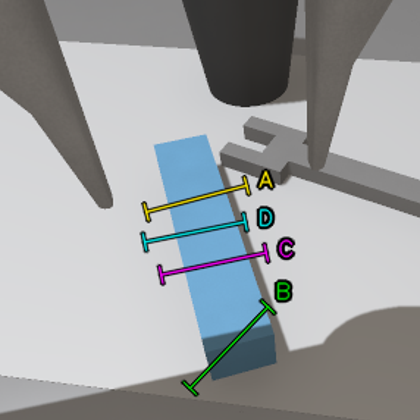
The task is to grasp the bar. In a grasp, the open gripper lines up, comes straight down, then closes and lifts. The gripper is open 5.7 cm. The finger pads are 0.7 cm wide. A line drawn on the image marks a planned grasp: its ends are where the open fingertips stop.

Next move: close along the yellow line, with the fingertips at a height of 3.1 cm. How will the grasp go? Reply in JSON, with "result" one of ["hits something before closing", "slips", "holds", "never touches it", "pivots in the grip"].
{"result": "never touches it"}
